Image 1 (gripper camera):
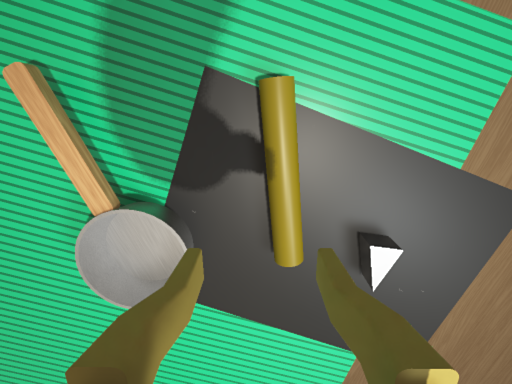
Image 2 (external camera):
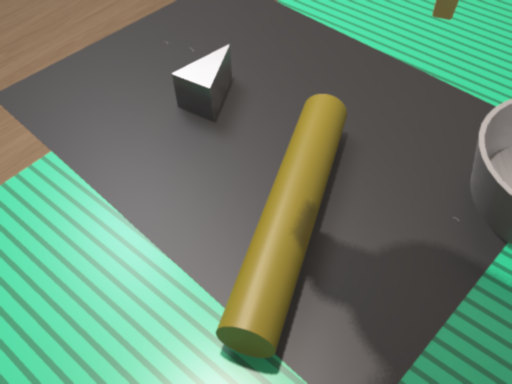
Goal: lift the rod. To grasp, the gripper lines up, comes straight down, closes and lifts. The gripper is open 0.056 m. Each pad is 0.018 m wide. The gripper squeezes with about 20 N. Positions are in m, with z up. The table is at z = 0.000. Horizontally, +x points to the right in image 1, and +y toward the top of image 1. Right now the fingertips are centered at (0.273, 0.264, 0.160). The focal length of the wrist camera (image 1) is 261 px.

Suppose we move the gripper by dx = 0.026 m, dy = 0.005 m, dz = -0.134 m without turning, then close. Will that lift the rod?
No.

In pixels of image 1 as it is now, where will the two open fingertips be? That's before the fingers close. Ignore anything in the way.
(257, 182) and (315, 182)

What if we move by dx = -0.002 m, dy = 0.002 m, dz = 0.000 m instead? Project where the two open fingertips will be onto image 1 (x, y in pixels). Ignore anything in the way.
(198, 261) and (312, 261)

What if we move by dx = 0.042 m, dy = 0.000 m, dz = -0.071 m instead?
(278, 211) and (353, 211)

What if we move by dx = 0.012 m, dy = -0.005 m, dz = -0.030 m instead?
(233, 243) and (326, 243)

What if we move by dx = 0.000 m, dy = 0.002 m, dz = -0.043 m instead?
(216, 224) and (302, 223)
